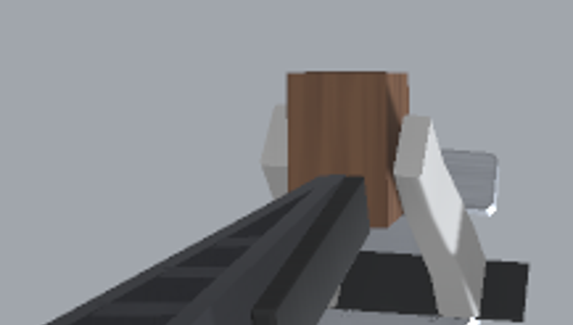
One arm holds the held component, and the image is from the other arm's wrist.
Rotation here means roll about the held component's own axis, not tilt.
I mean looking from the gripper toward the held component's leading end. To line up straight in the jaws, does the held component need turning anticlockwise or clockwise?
Anticlockwise
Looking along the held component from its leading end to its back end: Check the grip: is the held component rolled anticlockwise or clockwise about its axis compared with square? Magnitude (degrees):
Anticlockwise, 5°
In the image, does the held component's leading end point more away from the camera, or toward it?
Toward
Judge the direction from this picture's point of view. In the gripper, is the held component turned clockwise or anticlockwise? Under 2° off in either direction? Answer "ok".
Anticlockwise
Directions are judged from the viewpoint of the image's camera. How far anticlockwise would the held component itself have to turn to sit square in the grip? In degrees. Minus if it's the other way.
-5
